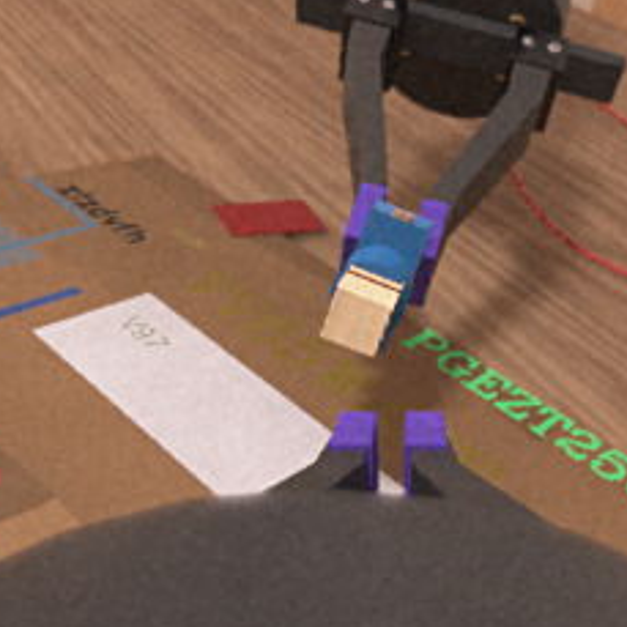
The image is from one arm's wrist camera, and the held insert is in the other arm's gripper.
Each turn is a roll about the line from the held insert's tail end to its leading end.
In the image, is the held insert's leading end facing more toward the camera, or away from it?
toward

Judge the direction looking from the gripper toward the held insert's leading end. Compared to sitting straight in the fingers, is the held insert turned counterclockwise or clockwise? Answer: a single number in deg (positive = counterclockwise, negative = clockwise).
7
